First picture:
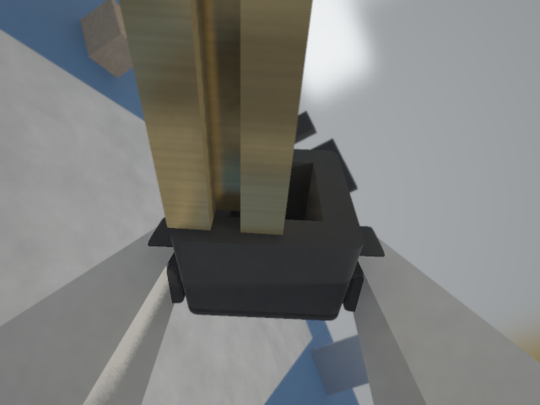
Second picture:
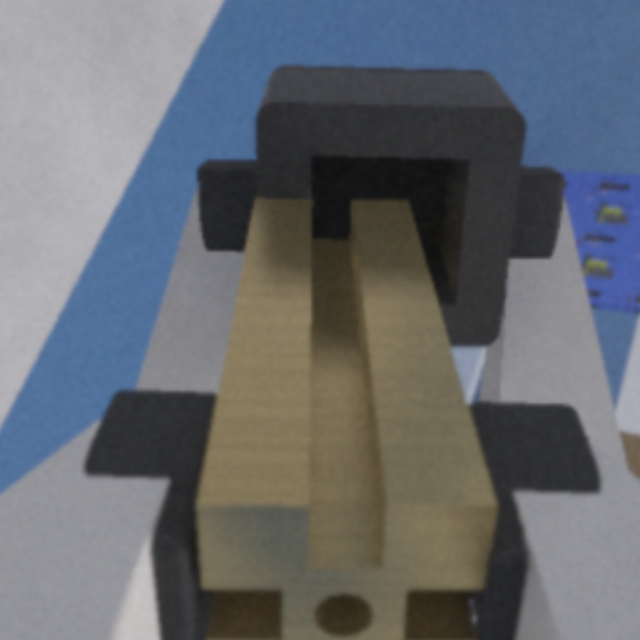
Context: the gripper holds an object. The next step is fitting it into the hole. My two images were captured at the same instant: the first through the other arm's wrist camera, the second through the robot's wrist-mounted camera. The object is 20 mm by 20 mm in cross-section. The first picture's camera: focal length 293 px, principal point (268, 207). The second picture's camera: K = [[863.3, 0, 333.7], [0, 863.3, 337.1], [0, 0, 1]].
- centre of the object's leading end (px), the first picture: (232, 196)
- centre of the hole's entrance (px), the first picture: (269, 186)
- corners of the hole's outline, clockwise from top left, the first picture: (227, 159), (313, 163), (323, 221), (212, 216)
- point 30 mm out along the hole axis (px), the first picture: (276, 23)
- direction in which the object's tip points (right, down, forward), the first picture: [-0.06, 0.77, 0.63]
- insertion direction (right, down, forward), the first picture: [-0.04, 0.77, 0.64]
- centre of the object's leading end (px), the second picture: (330, 269)
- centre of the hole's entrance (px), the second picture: (385, 233)
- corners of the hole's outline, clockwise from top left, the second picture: (307, 155), (470, 159), (455, 305), (306, 301)
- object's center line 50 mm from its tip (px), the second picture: (339, 501)
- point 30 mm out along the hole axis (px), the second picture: (398, 339)
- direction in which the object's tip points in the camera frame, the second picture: [-0.02, -0.46, 0.89]
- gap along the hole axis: 0.8 mm
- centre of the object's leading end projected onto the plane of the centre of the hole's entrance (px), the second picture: (330, 267)
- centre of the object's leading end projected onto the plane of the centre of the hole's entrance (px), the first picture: (232, 199)

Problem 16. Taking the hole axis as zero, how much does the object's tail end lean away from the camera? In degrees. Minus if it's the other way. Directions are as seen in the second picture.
-0.6

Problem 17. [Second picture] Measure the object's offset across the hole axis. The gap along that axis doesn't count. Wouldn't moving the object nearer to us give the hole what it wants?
Yes

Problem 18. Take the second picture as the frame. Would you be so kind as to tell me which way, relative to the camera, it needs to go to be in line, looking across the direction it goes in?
Toward the camera

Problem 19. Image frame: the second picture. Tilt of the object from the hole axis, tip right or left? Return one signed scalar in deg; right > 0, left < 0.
-1.5
